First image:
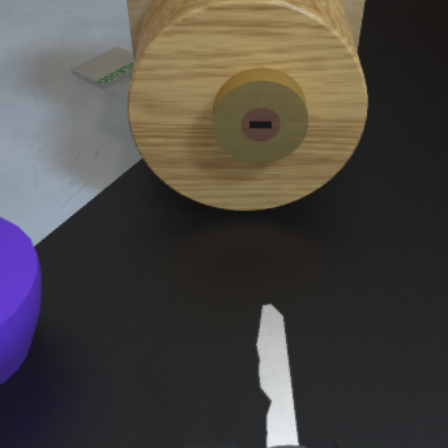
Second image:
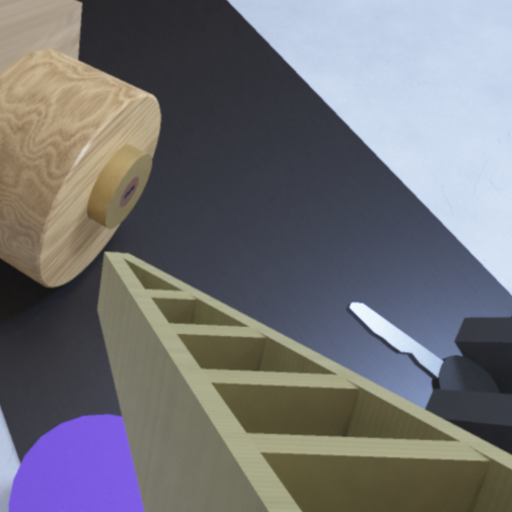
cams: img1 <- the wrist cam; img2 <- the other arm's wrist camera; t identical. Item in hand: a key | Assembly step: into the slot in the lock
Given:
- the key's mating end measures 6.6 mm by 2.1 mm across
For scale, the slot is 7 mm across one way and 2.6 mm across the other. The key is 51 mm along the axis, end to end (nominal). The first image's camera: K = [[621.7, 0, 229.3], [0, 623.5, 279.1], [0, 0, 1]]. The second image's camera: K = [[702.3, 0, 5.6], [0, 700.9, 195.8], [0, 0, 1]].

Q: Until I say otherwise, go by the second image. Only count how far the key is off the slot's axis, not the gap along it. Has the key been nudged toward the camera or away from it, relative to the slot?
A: Toward it
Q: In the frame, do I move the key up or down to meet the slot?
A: down
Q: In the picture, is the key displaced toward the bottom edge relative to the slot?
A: No
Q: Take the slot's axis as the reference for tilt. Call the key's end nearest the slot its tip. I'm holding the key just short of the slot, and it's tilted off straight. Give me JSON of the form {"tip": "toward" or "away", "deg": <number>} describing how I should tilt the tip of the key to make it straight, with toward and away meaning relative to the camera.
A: {"tip": "away", "deg": 17}
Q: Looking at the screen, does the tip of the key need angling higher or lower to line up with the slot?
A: Lower
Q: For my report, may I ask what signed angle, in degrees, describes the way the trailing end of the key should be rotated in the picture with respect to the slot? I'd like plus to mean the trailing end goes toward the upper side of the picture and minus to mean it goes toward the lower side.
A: +8°
